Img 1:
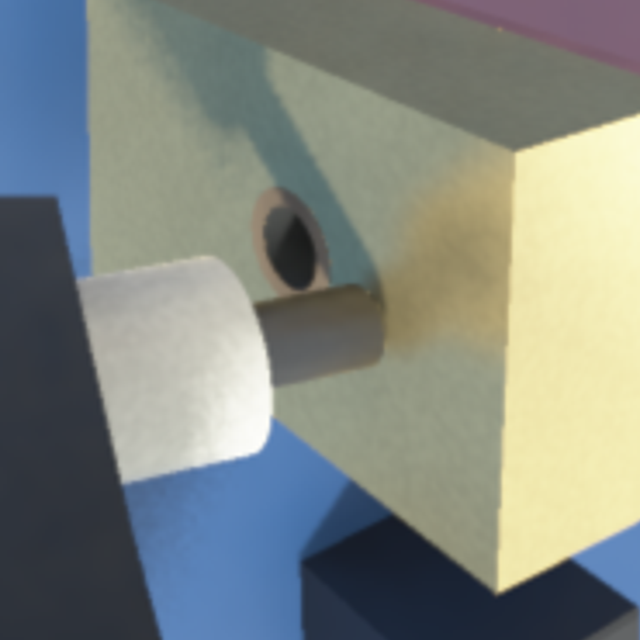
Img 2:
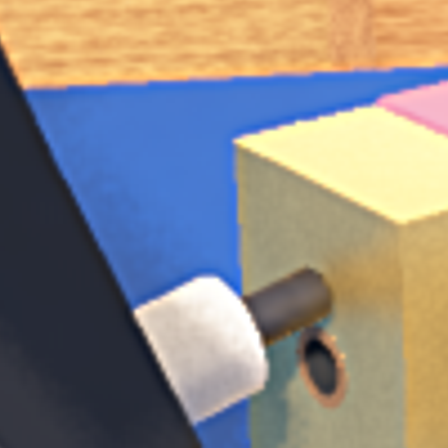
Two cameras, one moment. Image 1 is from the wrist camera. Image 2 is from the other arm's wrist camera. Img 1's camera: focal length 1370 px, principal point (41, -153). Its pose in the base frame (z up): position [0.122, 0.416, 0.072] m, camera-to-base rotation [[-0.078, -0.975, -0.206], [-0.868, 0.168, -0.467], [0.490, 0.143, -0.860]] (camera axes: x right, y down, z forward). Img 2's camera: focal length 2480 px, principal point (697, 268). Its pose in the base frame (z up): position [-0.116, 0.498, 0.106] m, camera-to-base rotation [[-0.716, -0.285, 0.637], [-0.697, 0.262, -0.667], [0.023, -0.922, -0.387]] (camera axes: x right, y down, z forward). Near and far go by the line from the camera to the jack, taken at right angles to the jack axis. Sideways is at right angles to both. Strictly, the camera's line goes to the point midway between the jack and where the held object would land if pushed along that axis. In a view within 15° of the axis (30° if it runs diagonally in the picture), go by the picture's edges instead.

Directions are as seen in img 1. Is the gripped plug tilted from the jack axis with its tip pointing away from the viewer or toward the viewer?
toward
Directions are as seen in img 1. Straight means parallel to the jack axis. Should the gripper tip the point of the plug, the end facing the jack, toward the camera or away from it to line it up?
Away from it
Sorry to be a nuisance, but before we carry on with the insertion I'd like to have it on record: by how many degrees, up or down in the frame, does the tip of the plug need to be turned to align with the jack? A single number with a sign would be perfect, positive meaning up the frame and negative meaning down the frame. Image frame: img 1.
+6.2°
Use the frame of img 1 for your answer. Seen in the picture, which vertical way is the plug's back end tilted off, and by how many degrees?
Up, 6.2°
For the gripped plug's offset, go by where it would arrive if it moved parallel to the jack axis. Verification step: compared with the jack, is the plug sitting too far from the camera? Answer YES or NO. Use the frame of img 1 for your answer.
NO
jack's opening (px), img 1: (289, 248)
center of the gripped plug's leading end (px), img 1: (372, 322)
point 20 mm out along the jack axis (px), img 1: (55, 320)
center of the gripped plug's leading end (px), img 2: (321, 288)
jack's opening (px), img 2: (321, 366)
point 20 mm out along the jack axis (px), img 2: (149, 421)
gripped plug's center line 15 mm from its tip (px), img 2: (195, 351)
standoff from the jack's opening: 0 mm
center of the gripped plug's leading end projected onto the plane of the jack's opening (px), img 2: (326, 287)
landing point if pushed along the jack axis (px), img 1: (377, 320)
